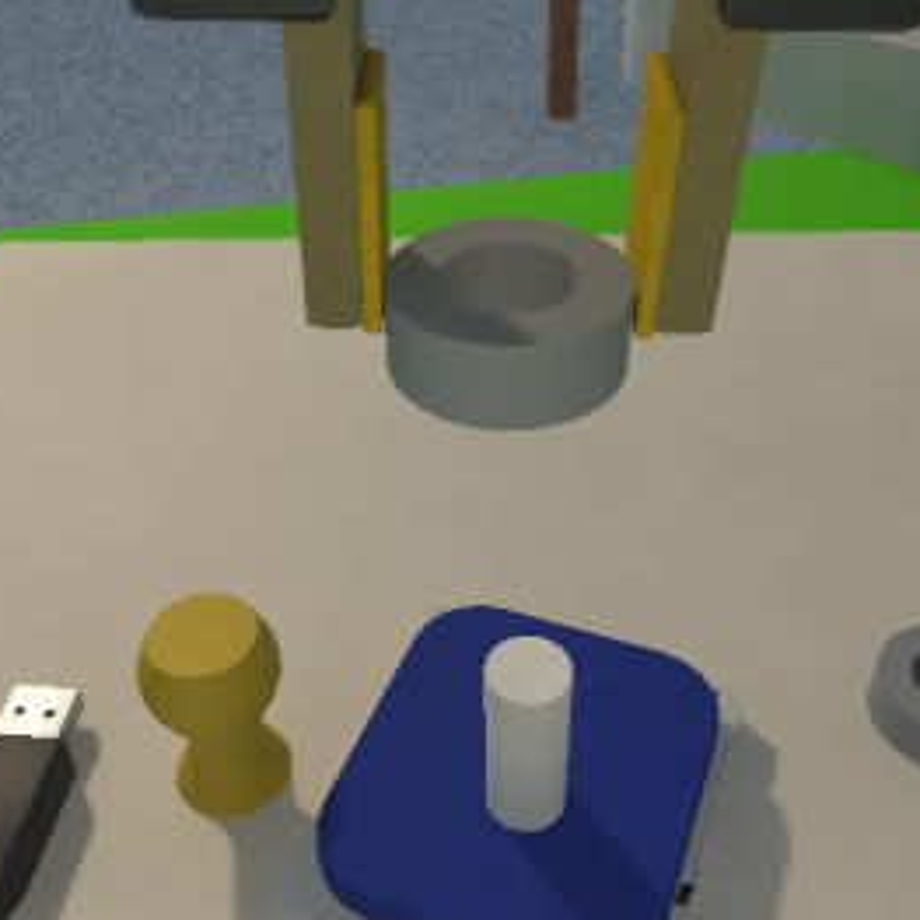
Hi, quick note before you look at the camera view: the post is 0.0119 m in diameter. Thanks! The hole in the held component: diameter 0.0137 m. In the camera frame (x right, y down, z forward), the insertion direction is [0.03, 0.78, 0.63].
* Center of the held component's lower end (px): (507, 359)
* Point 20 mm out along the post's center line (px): (531, 564)

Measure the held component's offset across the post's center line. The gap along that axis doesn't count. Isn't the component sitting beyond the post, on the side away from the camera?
No

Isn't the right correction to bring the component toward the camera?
No
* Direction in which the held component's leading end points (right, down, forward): [0.01, 0.78, 0.62]
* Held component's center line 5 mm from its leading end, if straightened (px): (507, 318)
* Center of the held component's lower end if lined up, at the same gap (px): (536, 331)
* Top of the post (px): (528, 669)
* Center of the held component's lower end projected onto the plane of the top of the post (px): (505, 699)
